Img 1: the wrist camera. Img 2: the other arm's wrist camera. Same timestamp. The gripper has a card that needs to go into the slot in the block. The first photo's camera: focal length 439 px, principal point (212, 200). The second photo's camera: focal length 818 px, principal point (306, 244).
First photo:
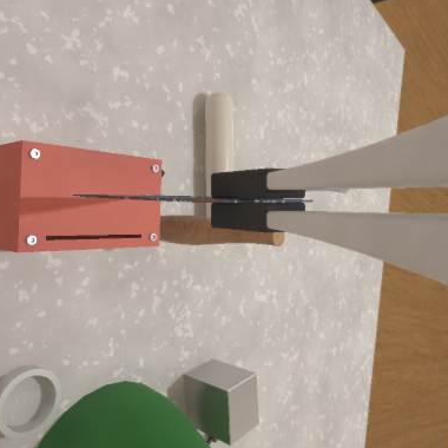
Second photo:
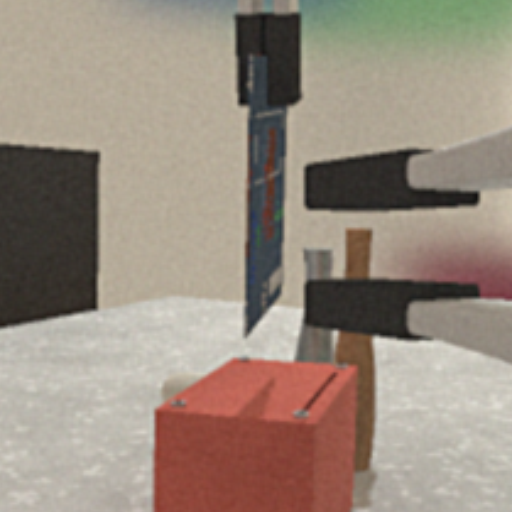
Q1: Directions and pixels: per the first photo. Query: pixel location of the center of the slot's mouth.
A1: (97, 237)
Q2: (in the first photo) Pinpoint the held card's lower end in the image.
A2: (128, 195)
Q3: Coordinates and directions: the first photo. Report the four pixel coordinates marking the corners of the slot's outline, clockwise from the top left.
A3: (46, 236), (140, 234), (140, 237), (46, 240)
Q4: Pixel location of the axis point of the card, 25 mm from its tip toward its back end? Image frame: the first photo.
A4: (157, 197)
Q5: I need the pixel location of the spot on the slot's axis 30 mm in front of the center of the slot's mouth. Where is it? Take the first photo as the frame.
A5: (134, 240)
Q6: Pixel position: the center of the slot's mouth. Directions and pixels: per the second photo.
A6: (321, 389)
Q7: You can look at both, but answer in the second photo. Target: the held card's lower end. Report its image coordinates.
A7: (264, 314)
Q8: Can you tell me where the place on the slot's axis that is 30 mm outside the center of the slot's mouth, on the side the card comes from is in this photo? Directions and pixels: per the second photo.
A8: (324, 302)
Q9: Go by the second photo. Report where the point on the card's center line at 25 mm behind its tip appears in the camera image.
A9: (266, 242)
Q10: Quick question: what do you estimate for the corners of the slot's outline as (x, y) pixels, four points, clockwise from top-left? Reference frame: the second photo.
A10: (333, 372), (338, 372), (307, 410), (301, 410)
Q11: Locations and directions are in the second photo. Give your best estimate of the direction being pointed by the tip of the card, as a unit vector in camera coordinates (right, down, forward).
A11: [-0.03, 0.98, 0.20]
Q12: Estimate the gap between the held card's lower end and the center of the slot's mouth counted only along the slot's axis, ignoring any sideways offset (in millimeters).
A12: 24.6
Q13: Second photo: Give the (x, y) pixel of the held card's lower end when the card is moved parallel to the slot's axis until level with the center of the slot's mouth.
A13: (262, 385)
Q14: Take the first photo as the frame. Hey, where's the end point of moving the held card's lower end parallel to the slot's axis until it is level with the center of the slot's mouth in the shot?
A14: (99, 196)
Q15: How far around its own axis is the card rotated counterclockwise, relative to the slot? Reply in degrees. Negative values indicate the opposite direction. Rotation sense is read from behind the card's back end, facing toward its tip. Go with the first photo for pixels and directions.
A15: 2
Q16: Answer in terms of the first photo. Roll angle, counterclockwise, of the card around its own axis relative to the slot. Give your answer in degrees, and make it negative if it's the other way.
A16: 2
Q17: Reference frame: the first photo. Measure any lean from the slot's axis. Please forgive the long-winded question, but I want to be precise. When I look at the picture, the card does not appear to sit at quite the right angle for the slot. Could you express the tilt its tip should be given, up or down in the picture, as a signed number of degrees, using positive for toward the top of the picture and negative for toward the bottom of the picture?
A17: -2°
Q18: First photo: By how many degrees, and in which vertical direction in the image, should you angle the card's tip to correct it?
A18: 2° down
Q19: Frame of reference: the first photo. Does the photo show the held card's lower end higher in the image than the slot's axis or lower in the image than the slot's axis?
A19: Higher
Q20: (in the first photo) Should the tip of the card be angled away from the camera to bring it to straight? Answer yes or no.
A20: no
